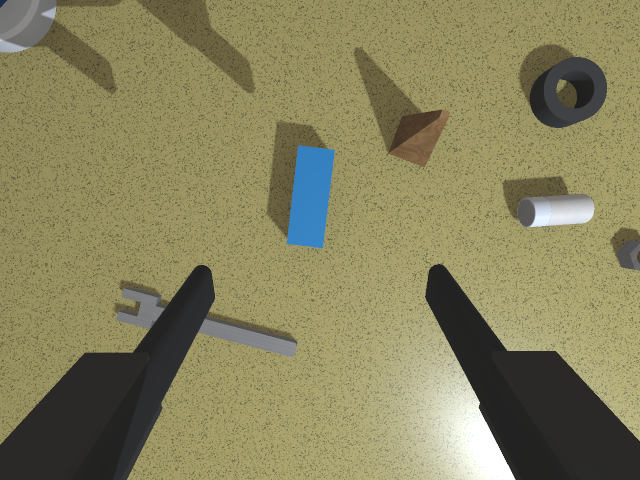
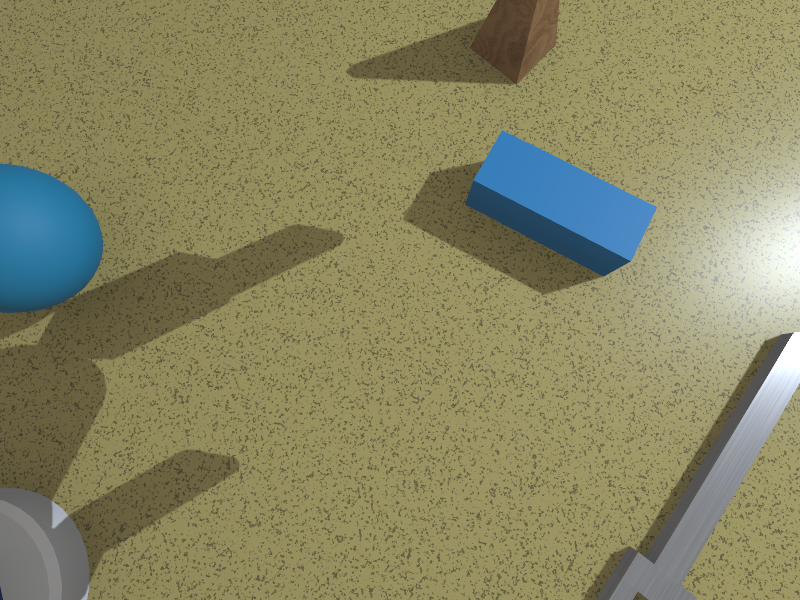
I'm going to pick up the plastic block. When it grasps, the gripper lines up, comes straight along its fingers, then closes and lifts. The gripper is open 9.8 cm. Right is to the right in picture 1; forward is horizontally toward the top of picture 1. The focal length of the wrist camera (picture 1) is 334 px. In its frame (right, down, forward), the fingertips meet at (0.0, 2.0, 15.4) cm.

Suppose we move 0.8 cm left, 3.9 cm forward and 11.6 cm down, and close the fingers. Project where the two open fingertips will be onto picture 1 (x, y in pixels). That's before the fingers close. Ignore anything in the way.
(248, 208) and (370, 208)

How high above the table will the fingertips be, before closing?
3.8 cm

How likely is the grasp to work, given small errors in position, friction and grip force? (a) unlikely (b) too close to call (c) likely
a

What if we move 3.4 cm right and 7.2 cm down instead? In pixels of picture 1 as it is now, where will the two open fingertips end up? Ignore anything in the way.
(297, 263) and (442, 263)

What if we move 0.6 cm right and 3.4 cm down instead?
(244, 272) and (418, 271)

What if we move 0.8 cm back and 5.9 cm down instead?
(243, 278) and (396, 277)

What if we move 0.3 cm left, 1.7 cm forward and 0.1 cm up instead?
(206, 248) and (421, 247)

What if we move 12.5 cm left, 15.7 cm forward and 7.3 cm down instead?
(54, 24) and (204, 24)

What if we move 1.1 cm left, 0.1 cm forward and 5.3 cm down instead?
(223, 265) and (381, 265)

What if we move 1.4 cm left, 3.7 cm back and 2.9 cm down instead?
(207, 340) and (383, 340)

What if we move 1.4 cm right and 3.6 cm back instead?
(246, 360) and (455, 359)
